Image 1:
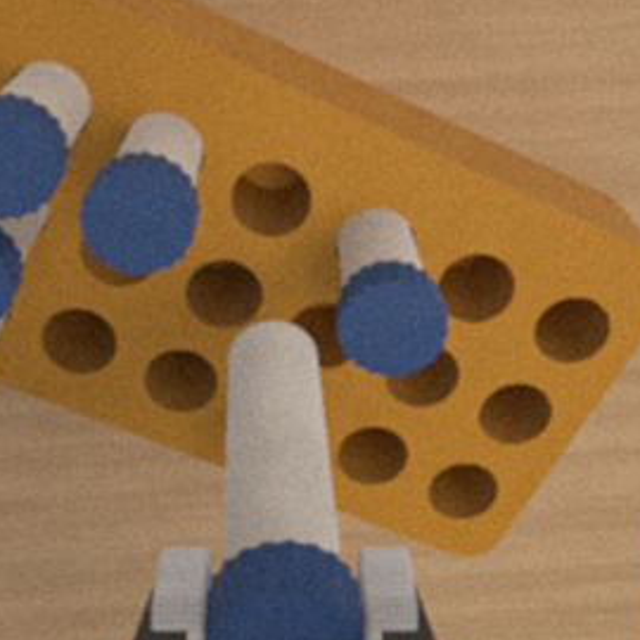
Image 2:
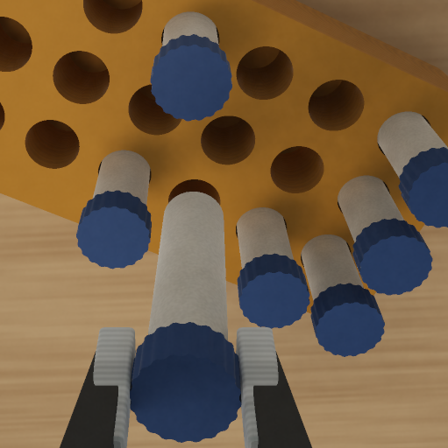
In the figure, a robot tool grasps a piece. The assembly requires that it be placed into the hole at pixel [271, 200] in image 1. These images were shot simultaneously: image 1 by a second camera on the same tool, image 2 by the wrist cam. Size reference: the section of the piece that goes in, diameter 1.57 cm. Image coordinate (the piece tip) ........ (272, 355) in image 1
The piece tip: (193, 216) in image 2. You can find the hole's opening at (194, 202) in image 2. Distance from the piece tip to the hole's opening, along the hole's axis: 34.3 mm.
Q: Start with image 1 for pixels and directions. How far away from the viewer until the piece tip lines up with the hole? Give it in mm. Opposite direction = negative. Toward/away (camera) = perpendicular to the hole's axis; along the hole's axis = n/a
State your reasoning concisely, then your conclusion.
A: Image 1: tip at (272, 355), hole at (271, 200)
Image 2: tip at (193, 216), hole at (194, 202)
Let g be the gap along the axis, d the offset away from image 1's camera, and s the offset to the right in image 1
s ≈ 1.1 mm
In image 1 it looks 27.9 mm out along the axis: 0.37 g + 0.93 d - 0.01 s = 27.9
In image 2 it looks 3.7 mm out along the axis: 0.51 g - 0.86 d - 0.05 s = 3.7
Solving: g = 34.7 mm, d = 16.2 mm
=> -16.2
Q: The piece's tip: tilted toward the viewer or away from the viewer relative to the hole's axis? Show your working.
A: If it were straight, the piece would be seen about 31° from end-on
It's seen about 34° from end-on
Its back end leans 34 - 31 = 3° away from the viewer, so its tip points toward the viewer
=> toward
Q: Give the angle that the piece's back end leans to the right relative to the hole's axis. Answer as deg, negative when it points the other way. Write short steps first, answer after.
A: Tip at (272, 355)
50 mm back along its center line: (282, 565)
If it were straight, that would be at (268, 552)
The difference has a component of 13.6 px to the right
At about 7.53 px/mm, that's 13.6 / 7.53 = 1.8 mm
Its back end leans asin(1.8 / 50) = 2° that way, so its tip points to the left
=> +2
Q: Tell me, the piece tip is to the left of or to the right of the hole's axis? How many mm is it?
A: right, 1.1 mm
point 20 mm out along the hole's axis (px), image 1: (270, 240)
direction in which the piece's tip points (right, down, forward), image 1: [-0.03, -0.45, 0.89]
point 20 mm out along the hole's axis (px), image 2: (195, 237)
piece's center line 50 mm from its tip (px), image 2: (187, 345)
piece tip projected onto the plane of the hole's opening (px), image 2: (192, 156)
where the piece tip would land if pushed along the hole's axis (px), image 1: (274, 271)
